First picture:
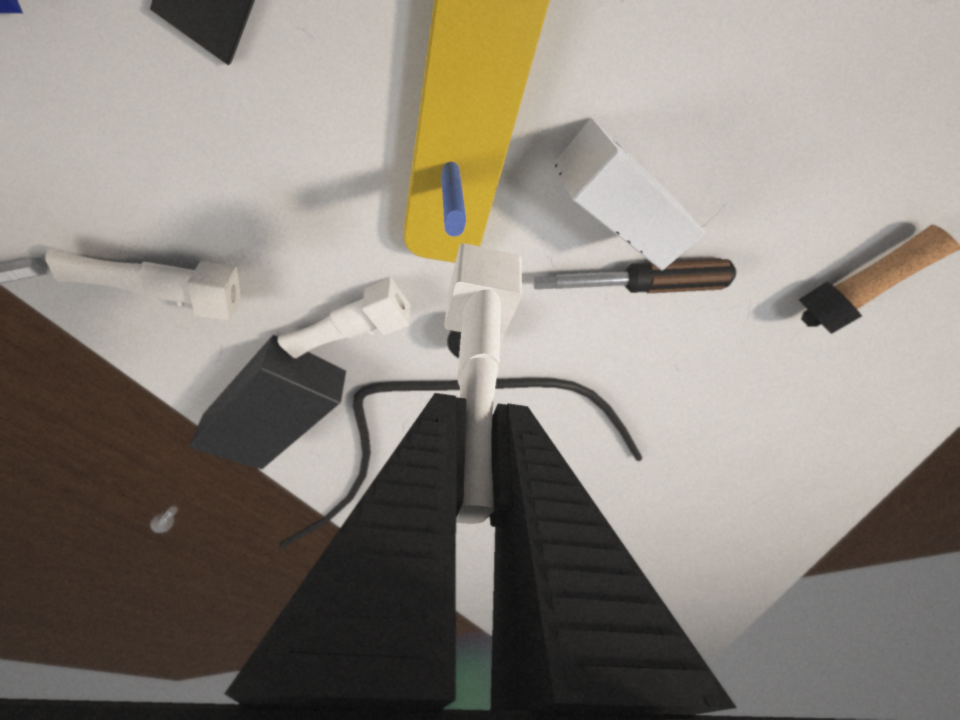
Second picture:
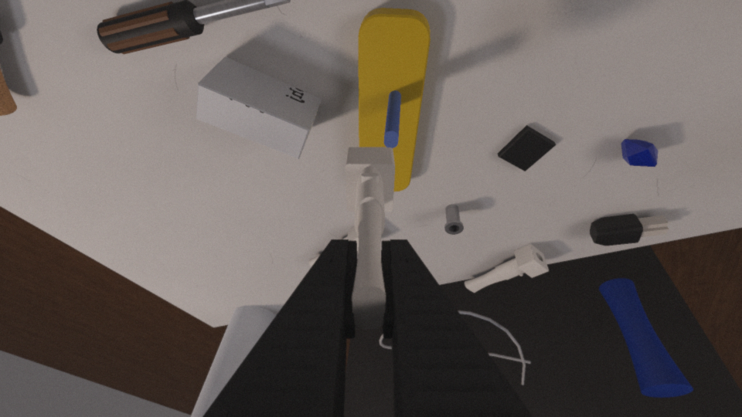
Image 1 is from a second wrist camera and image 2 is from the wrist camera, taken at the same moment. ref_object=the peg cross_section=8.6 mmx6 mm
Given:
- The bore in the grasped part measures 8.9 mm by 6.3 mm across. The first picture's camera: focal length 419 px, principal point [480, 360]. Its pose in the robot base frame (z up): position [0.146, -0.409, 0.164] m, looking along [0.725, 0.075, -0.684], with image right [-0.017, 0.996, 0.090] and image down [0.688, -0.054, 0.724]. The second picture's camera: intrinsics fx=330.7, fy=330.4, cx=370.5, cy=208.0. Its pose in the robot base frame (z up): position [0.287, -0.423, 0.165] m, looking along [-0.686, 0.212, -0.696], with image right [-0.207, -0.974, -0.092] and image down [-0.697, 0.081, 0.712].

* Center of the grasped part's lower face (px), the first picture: [483, 274]
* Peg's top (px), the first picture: [455, 223]
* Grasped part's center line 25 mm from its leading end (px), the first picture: [479, 349]
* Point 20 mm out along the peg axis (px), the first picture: [459, 260]
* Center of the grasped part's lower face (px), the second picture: [370, 170]
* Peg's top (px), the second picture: [391, 139]
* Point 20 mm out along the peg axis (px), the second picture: [388, 169]
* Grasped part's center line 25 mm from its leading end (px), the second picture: [369, 208]
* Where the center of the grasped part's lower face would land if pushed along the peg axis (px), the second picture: [375, 136]
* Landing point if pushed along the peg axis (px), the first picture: [476, 231]

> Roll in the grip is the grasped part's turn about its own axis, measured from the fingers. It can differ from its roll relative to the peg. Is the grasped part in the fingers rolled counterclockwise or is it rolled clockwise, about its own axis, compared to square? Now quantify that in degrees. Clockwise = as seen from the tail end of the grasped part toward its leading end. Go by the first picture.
Clockwise, 1°

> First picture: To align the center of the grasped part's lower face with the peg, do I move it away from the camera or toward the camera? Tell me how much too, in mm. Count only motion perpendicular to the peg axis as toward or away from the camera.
Toward, 3.5 mm

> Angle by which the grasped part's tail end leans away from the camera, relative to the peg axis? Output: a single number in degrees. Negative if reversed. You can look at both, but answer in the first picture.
+9

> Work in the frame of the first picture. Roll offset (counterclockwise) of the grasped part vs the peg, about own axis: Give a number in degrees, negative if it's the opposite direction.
+1

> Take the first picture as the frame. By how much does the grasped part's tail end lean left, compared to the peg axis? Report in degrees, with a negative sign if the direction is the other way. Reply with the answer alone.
+8

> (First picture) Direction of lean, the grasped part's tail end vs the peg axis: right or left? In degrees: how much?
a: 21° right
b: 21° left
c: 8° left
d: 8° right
c

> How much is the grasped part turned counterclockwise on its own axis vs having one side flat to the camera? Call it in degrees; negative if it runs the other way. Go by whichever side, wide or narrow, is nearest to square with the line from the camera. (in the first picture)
-11
